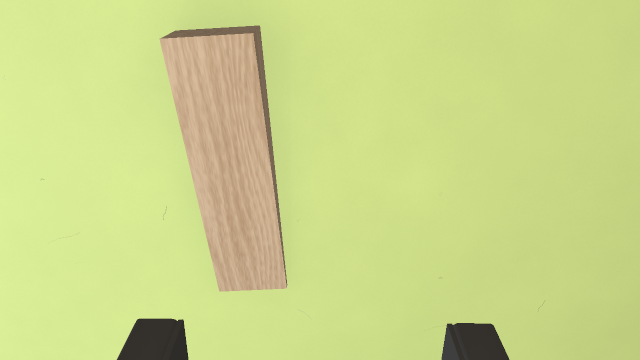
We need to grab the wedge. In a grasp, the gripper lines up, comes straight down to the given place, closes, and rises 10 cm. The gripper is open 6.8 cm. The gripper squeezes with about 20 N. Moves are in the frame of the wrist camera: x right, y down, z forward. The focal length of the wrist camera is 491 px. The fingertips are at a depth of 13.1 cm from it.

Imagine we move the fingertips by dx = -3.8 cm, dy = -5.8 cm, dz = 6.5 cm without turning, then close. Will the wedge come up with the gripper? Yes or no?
Yes

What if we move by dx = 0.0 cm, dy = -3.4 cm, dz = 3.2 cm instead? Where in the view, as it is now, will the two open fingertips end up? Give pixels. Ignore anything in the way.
[213, 207] and [418, 210]

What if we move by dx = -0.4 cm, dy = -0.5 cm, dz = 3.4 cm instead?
[203, 295] and [406, 298]
